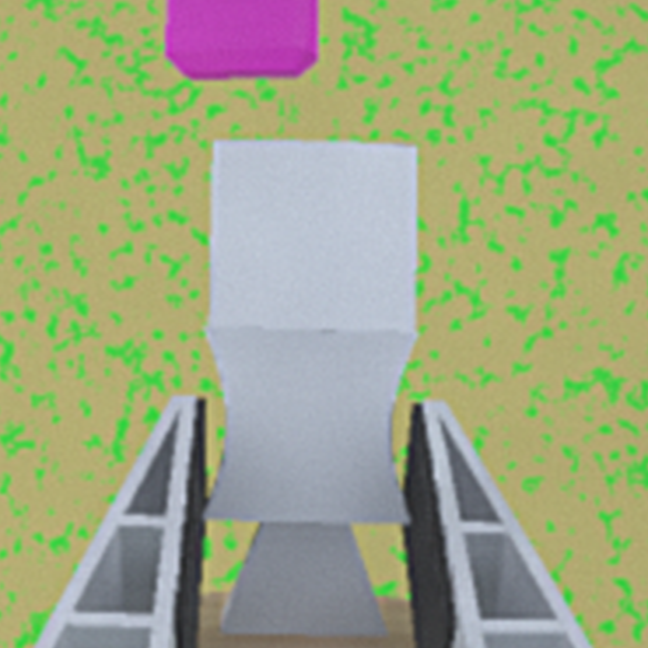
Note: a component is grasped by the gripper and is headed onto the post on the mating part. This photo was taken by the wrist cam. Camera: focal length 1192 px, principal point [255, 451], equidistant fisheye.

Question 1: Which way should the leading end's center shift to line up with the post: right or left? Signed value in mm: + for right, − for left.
-8
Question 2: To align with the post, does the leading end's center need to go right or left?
Left
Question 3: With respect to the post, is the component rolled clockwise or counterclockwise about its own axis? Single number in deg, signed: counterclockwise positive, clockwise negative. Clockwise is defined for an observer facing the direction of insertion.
-10.9
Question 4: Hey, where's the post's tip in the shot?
[241, 74]
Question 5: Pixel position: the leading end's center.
[313, 151]
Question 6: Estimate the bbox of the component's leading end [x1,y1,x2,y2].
[212, 138, 418, 164]
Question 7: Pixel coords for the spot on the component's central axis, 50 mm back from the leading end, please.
[303, 584]
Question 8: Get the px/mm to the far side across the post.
2.0
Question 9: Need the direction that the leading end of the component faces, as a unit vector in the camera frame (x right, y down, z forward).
[0.02, -1.00, -0.08]
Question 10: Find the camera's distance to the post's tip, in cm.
13.7 cm
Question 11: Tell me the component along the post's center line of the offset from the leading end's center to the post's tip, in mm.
8 mm
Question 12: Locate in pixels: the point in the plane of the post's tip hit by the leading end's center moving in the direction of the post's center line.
[314, 81]
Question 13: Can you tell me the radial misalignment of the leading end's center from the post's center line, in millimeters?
9 mm
